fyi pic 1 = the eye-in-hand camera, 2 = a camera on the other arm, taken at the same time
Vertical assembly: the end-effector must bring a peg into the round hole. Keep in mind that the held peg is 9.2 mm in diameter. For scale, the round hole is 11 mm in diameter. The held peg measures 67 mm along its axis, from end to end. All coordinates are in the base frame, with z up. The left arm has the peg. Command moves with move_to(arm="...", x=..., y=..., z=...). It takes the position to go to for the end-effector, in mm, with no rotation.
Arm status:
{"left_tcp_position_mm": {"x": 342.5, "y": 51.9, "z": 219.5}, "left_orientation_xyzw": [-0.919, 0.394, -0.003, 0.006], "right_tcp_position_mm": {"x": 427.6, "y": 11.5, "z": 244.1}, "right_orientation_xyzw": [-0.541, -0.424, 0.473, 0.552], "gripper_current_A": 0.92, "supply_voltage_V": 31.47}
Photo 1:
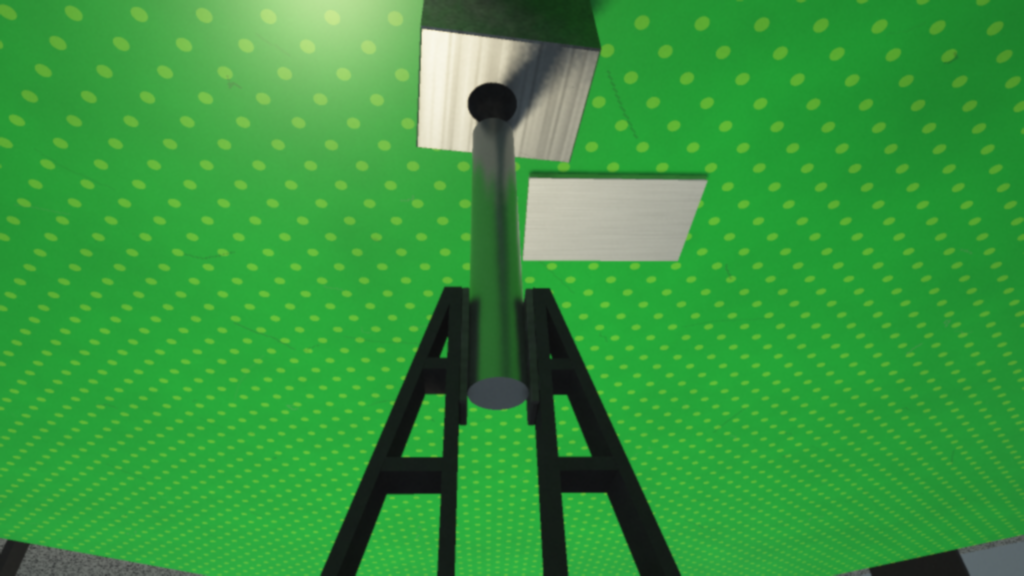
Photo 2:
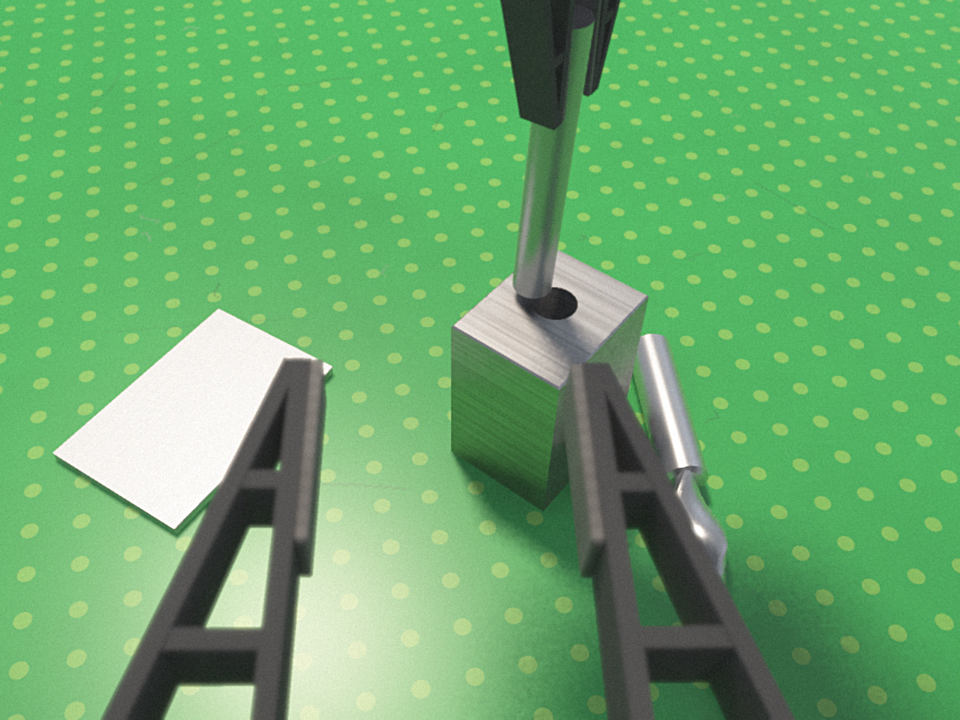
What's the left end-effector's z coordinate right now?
219.5 mm
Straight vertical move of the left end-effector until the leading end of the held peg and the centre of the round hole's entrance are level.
move_to(arm="left", x=342.5, y=51.9, z=216.4)
